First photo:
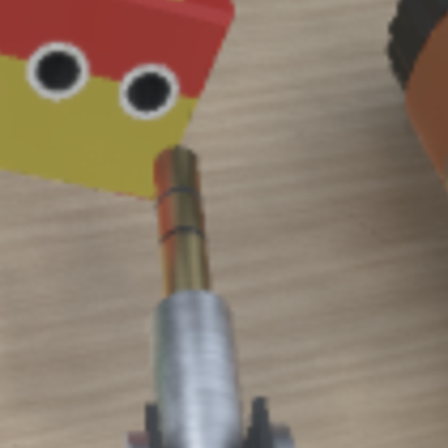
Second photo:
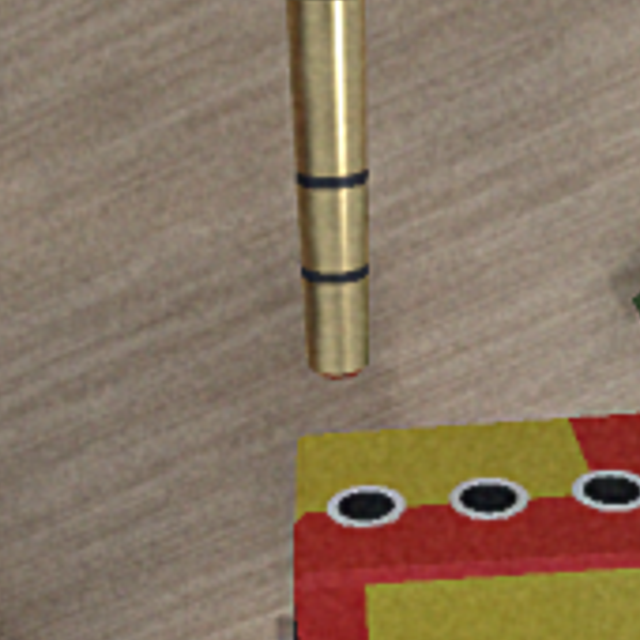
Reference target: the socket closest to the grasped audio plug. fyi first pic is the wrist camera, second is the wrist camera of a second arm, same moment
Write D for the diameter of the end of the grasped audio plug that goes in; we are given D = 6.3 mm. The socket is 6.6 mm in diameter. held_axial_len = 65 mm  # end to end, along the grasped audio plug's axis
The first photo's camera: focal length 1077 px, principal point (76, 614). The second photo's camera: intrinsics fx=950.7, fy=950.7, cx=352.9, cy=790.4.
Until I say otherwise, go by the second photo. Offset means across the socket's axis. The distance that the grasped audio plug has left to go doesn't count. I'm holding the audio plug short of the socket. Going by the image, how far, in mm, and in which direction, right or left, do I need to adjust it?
2.1 mm, right
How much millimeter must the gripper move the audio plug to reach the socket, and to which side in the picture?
2.1 mm to the right
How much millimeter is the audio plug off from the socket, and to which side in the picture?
2.1 mm to the left
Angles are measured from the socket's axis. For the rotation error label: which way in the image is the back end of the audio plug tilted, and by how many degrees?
Right, 2°
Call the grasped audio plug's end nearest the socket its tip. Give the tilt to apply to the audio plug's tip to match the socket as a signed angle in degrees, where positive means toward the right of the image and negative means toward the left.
+2°
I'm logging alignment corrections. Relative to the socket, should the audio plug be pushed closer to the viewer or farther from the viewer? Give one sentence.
It should be pushed farther from the viewer.
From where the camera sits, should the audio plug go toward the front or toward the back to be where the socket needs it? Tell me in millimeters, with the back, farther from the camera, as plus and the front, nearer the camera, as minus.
+1.5 mm
